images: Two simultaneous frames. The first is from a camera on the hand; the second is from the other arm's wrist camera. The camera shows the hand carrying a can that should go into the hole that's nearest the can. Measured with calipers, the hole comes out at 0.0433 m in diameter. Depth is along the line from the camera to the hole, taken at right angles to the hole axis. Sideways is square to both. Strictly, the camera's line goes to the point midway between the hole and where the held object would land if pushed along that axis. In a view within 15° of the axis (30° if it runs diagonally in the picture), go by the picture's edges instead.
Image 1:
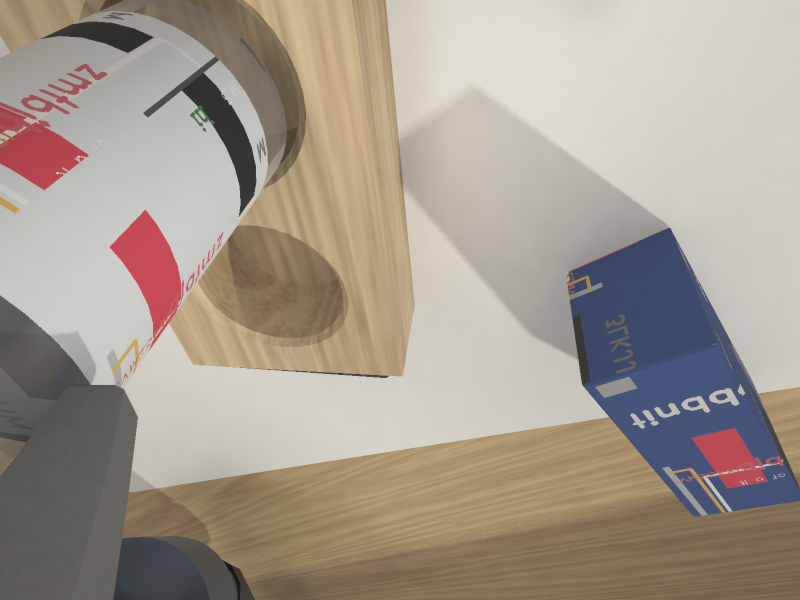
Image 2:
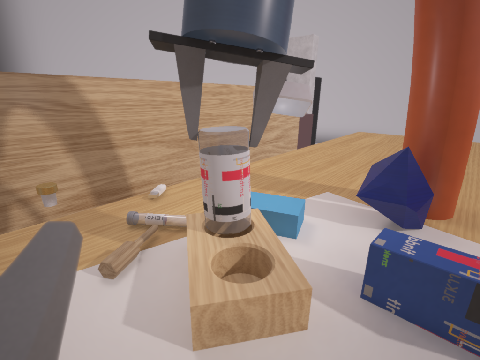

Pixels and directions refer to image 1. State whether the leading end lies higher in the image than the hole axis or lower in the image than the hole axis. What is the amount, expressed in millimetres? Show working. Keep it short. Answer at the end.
Leading end at (194, 104), hole at (194, 96)
Gap along the axis ≈ 1.0 mm
Pushed straight in, it lands at (196, 102)
Its miss has a component of 5.5 px down in the image
Scale that way ≈ 5.52 px/mm
Offset = 5.5 / 5.52 = 1.0 mm
So: 1.0 mm lower
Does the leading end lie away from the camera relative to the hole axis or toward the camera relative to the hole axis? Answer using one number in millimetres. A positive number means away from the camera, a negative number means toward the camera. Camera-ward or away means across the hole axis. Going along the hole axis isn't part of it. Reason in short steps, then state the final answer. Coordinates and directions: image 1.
Image 1: leading end at (194, 104), hole at (194, 96)
Image 2: leading end at (228, 224), hole at (228, 224)
Let g be the gap along the axis, d the offset away from image 1's camera, and s the offset downward in image 1
s ≈ 1.0 mm
In image 1 it looks 1.1 mm out along the axis: 0.59 g + 0.81 d - 0.01 s = 1.1
In image 2 it looks 0.3 mm out along the axis: 0.89 g - 0.31 d - 0.34 s = 0.3
Solving: g = 1.0 mm, d = 0.7 mm
So: 0.7
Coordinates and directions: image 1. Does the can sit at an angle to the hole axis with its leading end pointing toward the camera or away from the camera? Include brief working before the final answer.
Leading end at (194, 104)
50 mm back along its center line: (26, 252)
If it were straight, that would be at (41, 254)
The difference has a component of 7.0 px away from the camera
At about 4.23 px/mm, that's 7.0 / 4.23 = 1.7 mm
Its rear end leans asin(1.7 / 50) = 2° that way, so its leading end points toward the camera
So: toward
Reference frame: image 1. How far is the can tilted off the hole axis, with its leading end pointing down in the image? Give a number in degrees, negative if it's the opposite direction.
2
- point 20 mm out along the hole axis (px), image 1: (147, 141)
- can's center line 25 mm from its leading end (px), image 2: (227, 198)
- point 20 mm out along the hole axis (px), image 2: (228, 203)
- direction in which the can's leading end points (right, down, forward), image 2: [0.03, 0.95, 0.31]
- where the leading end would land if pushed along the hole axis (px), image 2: (228, 225)
